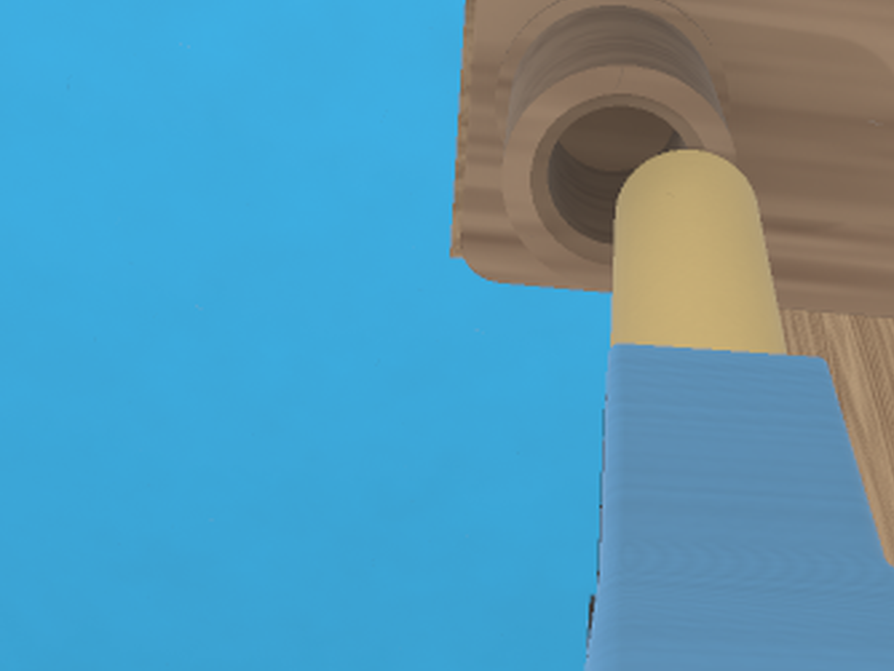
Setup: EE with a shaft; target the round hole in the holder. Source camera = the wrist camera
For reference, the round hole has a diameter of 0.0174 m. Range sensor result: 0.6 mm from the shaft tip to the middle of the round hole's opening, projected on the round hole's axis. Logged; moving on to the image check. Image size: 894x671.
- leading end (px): [687, 218]
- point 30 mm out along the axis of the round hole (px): [632, 280]
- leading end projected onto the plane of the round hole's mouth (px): [686, 216]
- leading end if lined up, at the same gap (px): [621, 184]

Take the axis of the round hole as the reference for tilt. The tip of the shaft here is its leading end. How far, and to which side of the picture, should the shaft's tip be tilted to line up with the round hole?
3° to the left

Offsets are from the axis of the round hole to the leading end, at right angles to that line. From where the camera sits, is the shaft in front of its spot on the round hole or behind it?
behind

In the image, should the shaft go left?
Yes

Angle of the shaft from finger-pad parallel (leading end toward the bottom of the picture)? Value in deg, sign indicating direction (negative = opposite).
0
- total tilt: 3°
